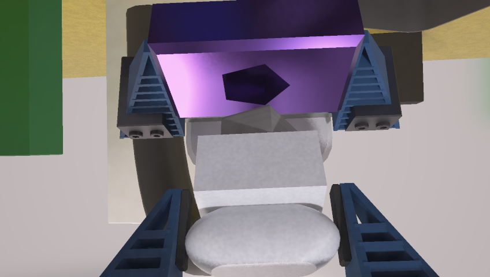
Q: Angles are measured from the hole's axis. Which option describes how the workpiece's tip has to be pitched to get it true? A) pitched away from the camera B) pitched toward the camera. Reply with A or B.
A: B
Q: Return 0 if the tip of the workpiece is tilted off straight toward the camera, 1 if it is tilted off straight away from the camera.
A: 1
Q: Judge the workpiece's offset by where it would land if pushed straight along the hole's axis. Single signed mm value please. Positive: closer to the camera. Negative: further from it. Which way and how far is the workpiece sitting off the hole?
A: 8.0
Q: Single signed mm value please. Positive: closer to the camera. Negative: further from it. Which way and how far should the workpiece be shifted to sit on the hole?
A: -8.0
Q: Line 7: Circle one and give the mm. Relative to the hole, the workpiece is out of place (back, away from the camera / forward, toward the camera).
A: Forward, toward the camera, 8.0 mm
